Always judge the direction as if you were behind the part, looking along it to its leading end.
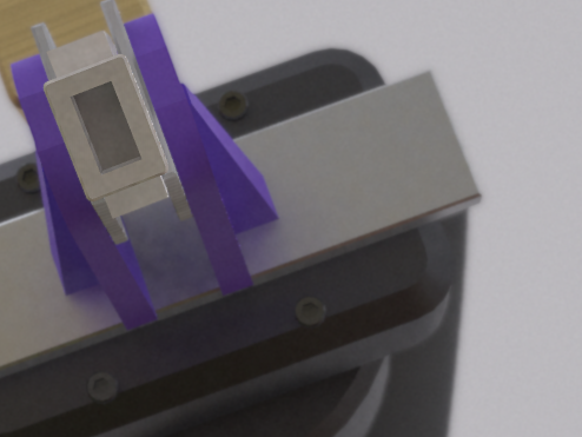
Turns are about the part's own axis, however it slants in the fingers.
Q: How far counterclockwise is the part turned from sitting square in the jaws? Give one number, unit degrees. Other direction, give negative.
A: -1

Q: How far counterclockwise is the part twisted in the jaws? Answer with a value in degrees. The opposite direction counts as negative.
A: -1
